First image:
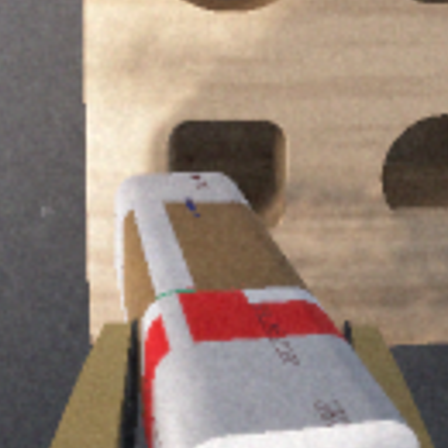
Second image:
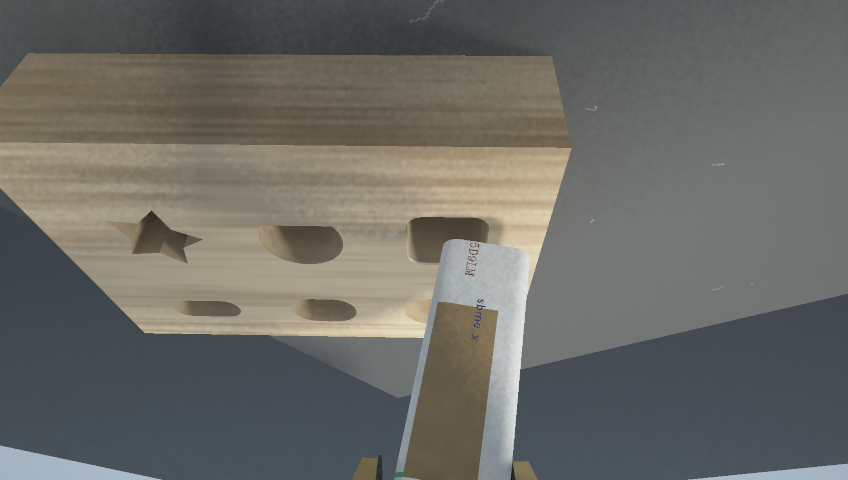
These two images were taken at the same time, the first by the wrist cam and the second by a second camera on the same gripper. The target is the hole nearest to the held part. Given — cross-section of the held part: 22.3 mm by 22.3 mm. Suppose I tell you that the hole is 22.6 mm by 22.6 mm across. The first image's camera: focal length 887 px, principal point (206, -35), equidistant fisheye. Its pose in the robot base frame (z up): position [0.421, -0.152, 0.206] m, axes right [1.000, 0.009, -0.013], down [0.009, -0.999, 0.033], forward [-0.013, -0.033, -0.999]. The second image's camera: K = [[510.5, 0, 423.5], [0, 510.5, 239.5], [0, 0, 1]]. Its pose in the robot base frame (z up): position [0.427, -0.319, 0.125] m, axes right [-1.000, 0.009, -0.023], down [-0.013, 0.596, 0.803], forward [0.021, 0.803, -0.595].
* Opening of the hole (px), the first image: (227, 176)
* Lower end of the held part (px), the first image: (176, 230)
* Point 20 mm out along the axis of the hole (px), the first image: (229, 207)
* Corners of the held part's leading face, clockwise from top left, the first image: (115, 173), (237, 171), (234, 283), (115, 287)
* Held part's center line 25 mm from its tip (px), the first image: (195, 280)
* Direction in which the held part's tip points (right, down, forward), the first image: [-0.16, -0.03, 0.99]
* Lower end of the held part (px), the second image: (483, 267)
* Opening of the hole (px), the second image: (446, 242)
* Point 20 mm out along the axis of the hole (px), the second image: (446, 302)
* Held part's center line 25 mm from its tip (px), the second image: (470, 354)
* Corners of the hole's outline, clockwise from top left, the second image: (406, 217), (489, 218), (482, 264), (409, 263)
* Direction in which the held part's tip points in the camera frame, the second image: [0.19, -0.79, 0.58]
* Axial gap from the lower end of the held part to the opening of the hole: 13.2 mm
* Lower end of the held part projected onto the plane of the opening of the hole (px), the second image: (481, 228)
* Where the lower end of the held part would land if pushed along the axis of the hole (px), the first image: (179, 209)

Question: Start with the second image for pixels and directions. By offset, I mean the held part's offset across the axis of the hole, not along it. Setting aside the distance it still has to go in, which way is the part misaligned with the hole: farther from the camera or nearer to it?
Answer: Nearer

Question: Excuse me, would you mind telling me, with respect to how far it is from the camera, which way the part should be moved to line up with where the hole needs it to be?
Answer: Farther from the camera

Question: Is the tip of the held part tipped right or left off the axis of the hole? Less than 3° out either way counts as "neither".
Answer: Right

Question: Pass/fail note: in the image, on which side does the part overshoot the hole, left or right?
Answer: Right

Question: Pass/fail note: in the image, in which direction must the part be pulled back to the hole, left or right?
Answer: Left

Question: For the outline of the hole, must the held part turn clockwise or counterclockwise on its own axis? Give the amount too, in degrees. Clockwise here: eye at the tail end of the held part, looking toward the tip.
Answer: 1° counterclockwise

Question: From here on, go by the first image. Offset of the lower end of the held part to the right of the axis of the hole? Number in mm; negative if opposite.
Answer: -9.2

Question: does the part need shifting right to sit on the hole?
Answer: yes

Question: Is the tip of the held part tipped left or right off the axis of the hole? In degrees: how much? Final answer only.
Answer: 10° left

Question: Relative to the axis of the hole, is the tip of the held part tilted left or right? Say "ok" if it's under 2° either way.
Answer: Left
